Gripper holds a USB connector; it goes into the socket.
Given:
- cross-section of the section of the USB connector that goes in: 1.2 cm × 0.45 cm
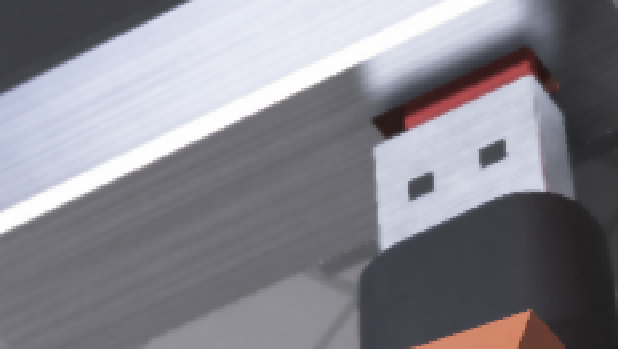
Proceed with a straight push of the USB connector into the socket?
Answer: Yes. It's lined up and straight, so slide it straight in.
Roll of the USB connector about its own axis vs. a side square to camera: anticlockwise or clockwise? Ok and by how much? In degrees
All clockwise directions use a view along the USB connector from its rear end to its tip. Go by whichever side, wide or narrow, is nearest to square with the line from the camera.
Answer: anticlockwise, 26°
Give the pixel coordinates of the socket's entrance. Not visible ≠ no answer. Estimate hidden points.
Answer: [465, 104]
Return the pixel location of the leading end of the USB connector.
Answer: [468, 129]
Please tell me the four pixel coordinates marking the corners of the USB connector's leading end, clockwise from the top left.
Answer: [372, 144], [531, 71], [563, 113], [407, 184]
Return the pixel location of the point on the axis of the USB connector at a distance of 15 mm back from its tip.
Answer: [485, 298]
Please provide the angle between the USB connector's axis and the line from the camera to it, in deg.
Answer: 44°
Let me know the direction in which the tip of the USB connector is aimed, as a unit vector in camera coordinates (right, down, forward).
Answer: [-0.14, -0.73, 0.67]
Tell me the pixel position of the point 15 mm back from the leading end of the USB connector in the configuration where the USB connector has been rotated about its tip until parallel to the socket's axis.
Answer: [485, 297]
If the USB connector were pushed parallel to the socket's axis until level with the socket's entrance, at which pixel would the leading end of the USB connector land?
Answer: [465, 103]
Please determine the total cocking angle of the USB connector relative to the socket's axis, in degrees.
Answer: 0°
